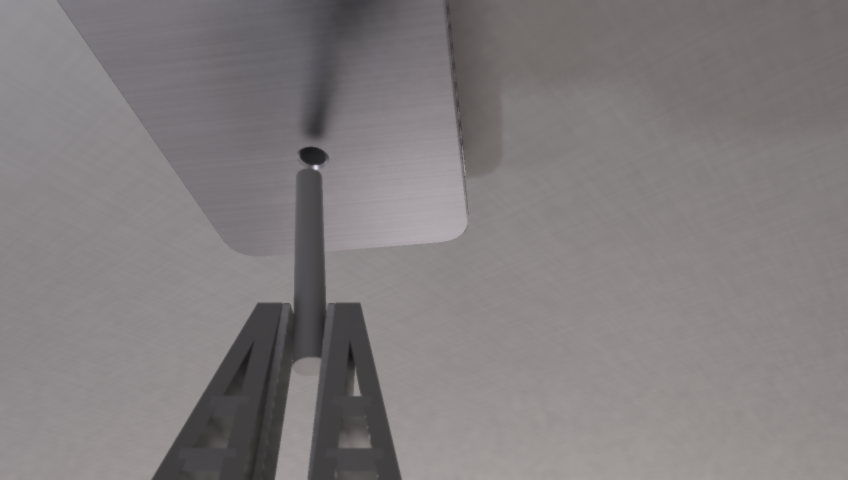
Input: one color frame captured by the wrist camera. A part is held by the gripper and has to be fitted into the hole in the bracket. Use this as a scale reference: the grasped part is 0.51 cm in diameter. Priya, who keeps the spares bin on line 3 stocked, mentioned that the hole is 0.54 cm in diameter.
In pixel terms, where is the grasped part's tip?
(309, 178)
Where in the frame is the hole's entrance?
(312, 158)
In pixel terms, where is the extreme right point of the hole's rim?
(326, 160)
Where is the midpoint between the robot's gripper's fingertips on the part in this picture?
(312, 314)
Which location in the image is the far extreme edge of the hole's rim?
(311, 167)
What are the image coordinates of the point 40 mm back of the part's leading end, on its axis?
(310, 358)
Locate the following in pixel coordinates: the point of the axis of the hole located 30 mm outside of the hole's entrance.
(295, 287)
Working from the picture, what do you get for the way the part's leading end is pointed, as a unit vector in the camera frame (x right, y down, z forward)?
[-0.13, -0.73, 0.68]
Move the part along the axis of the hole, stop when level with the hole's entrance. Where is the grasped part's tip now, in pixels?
(312, 155)
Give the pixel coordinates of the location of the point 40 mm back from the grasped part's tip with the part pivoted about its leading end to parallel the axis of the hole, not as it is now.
(281, 375)
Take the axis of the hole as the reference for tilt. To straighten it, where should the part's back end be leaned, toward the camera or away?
It should be leaned away from the camera.
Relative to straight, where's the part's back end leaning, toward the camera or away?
It's leaning toward the camera.
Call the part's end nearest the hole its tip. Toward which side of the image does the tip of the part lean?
Left
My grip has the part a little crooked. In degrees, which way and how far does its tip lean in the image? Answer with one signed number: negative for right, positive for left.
5.4°
